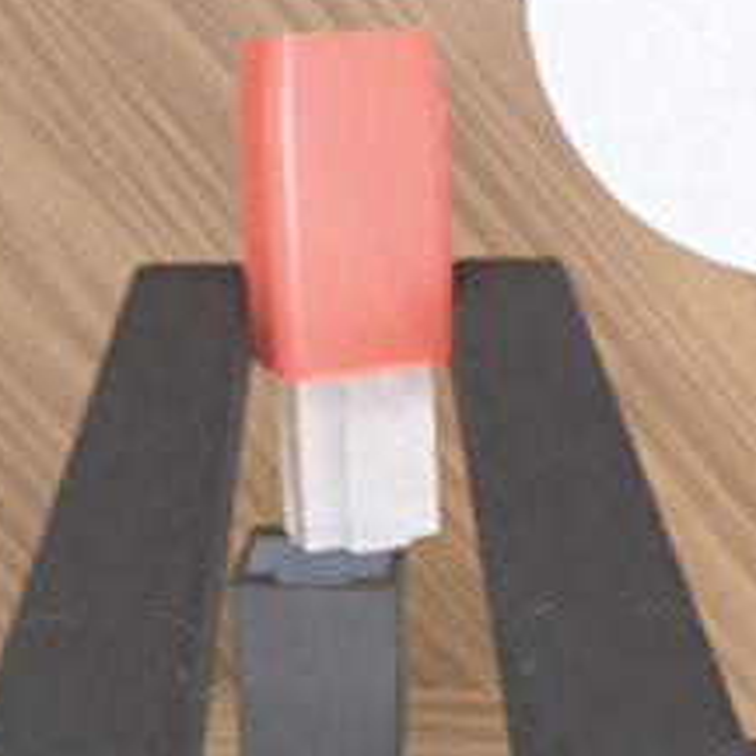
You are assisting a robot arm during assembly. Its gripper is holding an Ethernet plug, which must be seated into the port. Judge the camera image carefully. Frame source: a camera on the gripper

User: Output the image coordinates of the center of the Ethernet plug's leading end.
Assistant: (361, 533)
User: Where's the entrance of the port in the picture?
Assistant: (319, 556)
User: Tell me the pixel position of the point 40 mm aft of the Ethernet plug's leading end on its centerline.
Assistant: (336, 63)
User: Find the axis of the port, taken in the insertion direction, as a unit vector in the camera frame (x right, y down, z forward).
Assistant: [0.03, 0.97, 0.23]
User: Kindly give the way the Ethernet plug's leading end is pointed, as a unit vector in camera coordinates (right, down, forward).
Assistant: [0.05, 0.99, 0.10]
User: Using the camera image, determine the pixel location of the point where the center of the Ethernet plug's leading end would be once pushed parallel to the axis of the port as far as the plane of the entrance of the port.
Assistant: (362, 585)
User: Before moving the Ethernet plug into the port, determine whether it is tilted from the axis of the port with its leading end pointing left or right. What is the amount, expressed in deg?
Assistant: right, 1°
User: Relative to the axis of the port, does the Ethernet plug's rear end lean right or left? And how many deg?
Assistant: left, 1°
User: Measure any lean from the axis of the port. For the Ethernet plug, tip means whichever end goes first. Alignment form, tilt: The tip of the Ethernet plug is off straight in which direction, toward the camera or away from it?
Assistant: The tip is off straight by 7° toward the camera.
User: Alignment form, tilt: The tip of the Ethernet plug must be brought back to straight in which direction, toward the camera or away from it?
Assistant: The tip must be brought back 7° away from the camera.
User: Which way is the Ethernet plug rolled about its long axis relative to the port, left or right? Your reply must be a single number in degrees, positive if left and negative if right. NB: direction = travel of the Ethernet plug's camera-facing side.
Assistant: -24
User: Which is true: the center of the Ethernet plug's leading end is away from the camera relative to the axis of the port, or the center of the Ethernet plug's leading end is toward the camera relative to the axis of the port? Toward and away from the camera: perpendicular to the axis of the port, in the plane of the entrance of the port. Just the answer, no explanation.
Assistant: toward
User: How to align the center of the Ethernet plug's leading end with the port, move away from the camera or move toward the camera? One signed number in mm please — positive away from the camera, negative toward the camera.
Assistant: 6.6
